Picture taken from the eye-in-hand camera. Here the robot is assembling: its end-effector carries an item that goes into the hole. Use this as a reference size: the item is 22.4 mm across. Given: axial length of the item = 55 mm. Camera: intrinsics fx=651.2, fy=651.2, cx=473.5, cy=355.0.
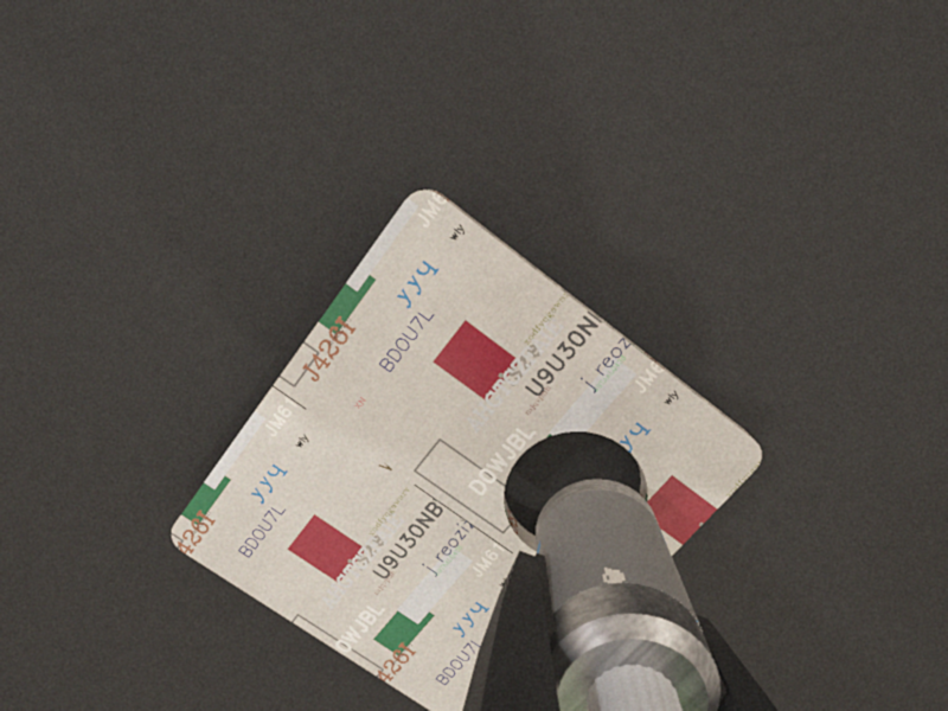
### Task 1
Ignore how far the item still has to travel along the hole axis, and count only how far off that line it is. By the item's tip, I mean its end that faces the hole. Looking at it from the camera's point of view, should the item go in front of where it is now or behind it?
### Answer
front

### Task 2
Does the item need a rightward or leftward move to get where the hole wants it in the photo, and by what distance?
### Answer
Leftward, 2 mm

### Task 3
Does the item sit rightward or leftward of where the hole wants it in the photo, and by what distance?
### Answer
Rightward, 2 mm

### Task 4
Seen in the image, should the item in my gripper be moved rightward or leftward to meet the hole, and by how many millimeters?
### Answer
Leftward, 2 mm

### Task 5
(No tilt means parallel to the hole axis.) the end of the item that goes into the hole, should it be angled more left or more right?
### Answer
left

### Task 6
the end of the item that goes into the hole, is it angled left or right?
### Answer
right

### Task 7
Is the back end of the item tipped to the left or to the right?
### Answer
left

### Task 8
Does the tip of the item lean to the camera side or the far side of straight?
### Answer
It leans to the far side, by 2.2°.

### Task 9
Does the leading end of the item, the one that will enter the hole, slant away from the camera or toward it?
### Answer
away

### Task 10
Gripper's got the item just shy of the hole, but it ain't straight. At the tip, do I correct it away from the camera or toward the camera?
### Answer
Toward
